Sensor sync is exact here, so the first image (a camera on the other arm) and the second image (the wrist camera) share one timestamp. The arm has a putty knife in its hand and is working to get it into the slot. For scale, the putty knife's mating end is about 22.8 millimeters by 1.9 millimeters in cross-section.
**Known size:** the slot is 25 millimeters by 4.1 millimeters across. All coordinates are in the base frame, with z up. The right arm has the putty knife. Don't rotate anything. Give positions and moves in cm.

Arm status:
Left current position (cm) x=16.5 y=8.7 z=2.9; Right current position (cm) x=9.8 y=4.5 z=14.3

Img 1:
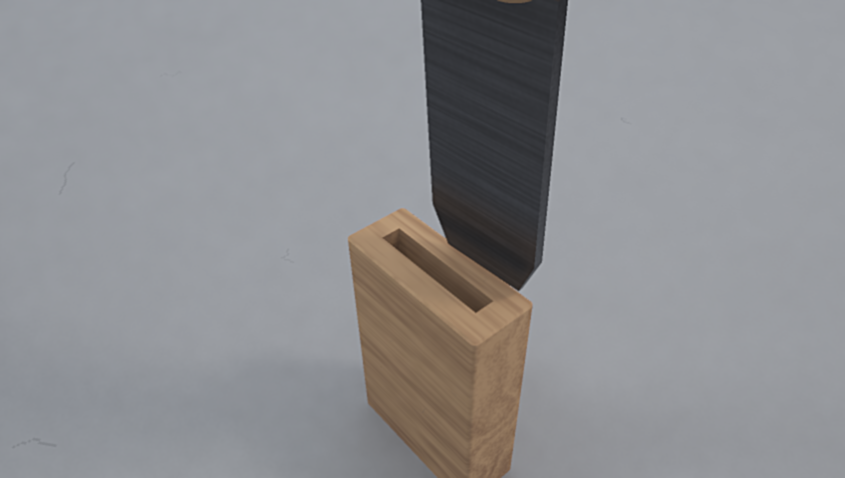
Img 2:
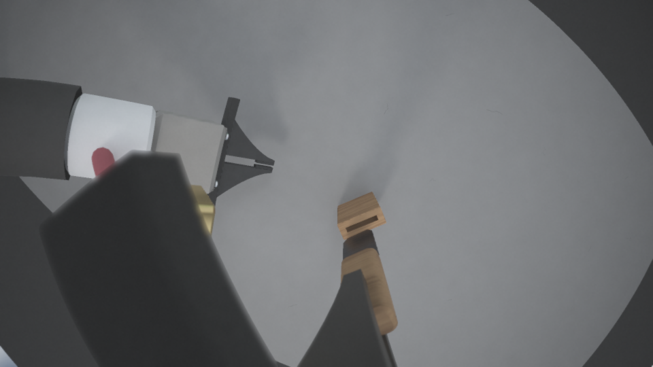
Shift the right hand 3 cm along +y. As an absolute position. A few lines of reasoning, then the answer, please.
Now at x=9.8 y=4.5 z=14.3
Move by x=0.0 y=3.0 z=0.0
x: 9.8 + 0.0 = 9.8
y: 4.5 + 3.0 = 7.5
z: 14.3 + 0.0 = 14.3
Final answer: x=9.8 y=7.5 z=14.3
